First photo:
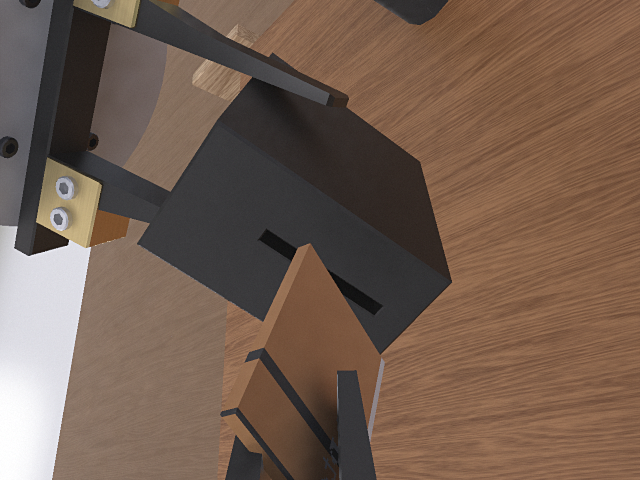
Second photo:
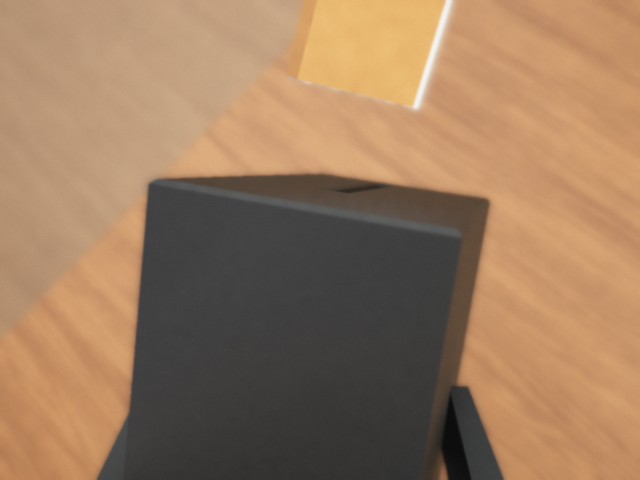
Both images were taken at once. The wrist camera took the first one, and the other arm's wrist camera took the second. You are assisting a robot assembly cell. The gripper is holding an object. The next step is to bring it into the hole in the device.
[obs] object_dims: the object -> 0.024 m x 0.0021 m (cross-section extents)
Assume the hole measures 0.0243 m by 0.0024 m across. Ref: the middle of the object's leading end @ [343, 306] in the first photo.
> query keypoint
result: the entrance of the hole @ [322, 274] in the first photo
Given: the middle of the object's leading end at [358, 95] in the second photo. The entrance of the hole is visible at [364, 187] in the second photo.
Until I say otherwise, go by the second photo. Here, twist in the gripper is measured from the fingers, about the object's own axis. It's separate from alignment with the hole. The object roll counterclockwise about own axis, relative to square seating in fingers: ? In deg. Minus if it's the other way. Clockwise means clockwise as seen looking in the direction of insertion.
29

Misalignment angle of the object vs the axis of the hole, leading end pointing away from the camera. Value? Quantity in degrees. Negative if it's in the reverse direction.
7

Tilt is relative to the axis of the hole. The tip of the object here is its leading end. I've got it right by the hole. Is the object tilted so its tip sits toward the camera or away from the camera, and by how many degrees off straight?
Tip away from the camera, 7°

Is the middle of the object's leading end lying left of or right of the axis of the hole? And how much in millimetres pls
left, 2.4 mm

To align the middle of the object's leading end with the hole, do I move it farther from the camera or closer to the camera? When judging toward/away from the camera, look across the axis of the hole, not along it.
closer

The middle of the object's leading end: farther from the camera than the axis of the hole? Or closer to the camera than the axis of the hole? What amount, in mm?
farther, 3.3 mm

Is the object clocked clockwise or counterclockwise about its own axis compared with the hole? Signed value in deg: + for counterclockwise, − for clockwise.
-25
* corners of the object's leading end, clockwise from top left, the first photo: [298, 246], [310, 242], [385, 361], [373, 364]
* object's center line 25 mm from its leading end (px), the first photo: [304, 438]
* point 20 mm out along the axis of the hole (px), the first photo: [313, 346]
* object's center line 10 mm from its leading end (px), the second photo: [381, 15]
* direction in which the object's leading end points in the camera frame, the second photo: [-0.26, 0.92, 0.28]
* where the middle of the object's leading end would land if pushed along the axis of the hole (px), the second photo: [346, 182]
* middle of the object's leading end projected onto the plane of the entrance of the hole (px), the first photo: [345, 270]
